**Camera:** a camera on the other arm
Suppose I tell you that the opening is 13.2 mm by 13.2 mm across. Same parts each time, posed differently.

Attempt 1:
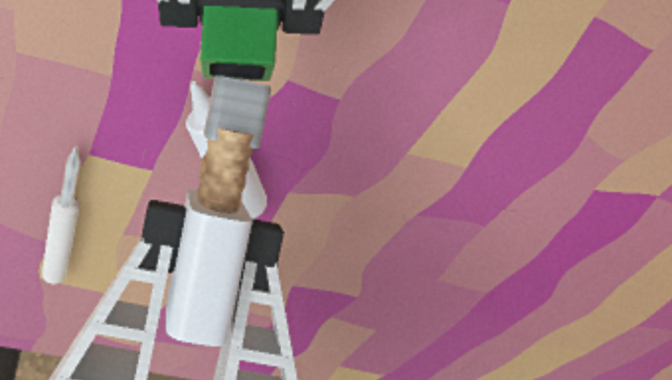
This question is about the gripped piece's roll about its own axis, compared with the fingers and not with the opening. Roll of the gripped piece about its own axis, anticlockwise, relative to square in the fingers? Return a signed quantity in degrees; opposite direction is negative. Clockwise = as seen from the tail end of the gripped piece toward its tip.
-2

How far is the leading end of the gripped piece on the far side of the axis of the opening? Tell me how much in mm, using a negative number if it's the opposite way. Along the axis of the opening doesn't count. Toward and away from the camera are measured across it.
0.6

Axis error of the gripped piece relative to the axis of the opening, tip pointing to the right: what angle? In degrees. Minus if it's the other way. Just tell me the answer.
8

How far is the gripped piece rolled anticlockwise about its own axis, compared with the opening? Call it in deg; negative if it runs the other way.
-7

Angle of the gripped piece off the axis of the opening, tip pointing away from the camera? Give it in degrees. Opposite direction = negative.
-13

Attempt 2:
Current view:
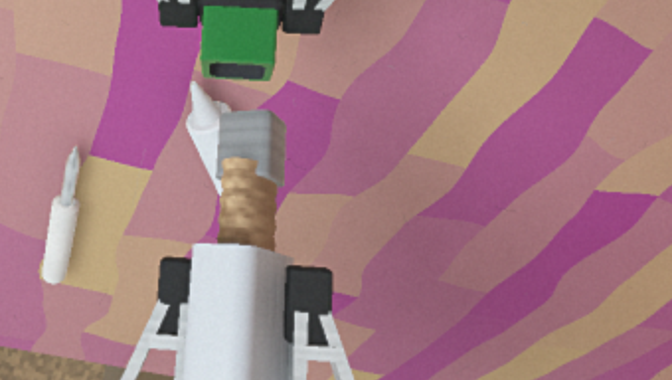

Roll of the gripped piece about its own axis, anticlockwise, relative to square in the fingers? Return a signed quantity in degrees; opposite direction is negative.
24

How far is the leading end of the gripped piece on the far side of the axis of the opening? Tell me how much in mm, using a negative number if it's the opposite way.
-2.4

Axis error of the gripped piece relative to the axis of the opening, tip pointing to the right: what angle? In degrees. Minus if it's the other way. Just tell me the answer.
0

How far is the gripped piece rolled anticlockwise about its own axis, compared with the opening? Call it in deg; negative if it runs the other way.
24

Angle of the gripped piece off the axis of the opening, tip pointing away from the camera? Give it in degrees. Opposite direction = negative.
7

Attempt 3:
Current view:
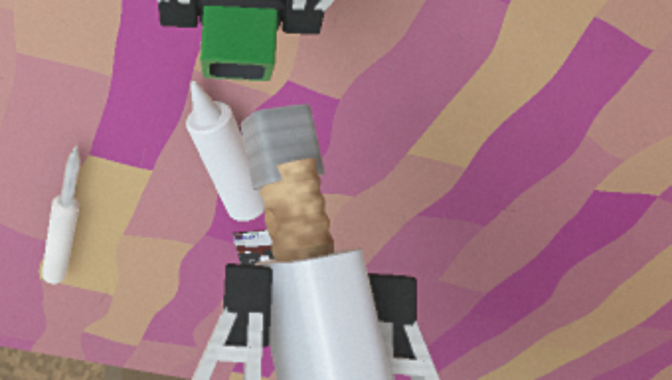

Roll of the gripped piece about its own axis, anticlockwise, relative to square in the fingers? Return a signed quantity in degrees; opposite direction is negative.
-15

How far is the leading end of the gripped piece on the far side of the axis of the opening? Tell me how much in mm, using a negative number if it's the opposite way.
-12.8

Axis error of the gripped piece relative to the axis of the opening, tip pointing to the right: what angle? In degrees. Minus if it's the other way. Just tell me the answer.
-14

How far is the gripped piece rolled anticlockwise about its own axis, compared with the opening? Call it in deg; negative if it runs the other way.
-15

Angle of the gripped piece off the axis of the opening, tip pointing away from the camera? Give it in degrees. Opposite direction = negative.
0

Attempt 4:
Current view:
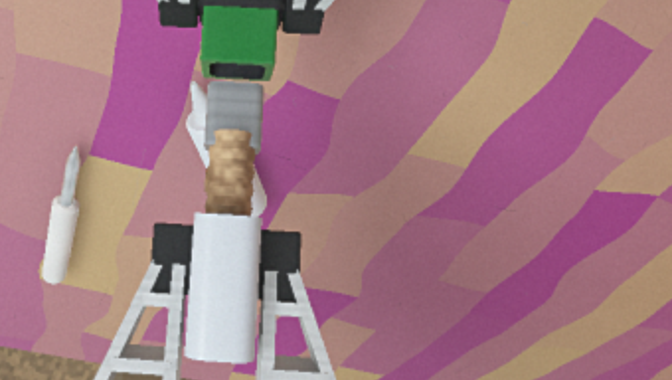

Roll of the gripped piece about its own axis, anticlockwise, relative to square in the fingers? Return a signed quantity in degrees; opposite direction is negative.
0

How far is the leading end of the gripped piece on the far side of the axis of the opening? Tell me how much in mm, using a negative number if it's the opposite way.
0.0

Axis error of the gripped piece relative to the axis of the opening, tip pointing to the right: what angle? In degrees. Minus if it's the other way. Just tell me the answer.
0

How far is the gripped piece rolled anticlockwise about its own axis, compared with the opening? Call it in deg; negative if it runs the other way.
0

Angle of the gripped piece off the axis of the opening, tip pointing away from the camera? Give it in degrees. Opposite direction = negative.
0

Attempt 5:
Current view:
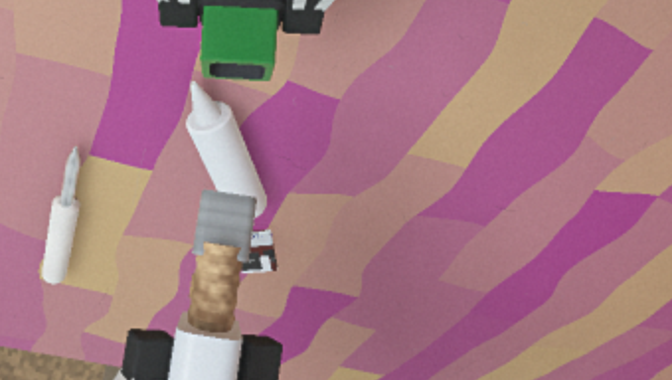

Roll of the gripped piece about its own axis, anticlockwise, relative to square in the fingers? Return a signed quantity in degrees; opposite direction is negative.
26

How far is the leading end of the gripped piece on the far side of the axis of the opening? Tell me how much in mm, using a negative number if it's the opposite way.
4.8

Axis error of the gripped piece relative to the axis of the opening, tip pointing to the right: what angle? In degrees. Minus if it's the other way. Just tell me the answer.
5

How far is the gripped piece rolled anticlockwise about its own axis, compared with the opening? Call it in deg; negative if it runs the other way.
-1

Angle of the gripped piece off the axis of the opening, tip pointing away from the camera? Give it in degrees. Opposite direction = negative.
0

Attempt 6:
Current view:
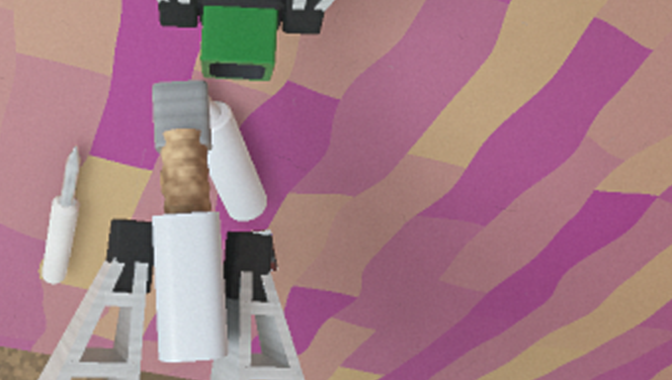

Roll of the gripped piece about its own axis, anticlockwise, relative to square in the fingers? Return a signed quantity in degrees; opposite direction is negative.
21

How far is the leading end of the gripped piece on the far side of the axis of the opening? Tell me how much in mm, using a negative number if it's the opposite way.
0.5

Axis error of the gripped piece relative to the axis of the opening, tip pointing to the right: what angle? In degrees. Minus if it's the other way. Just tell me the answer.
-8

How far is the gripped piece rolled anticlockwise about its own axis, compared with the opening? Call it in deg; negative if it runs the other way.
-1

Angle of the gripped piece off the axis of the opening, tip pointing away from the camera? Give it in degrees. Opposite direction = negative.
1

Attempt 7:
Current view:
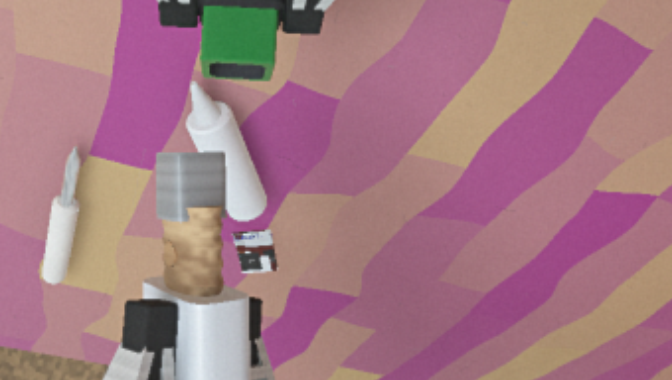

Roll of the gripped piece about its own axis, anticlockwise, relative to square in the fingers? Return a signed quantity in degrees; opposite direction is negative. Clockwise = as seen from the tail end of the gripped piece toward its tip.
15

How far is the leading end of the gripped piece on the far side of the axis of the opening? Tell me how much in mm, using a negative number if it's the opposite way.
-4.3

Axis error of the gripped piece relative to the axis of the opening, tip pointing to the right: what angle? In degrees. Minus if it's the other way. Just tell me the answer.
-5

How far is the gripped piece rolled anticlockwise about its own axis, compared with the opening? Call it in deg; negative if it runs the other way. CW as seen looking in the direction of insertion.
-31

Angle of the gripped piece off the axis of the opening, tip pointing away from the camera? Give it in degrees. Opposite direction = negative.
-7
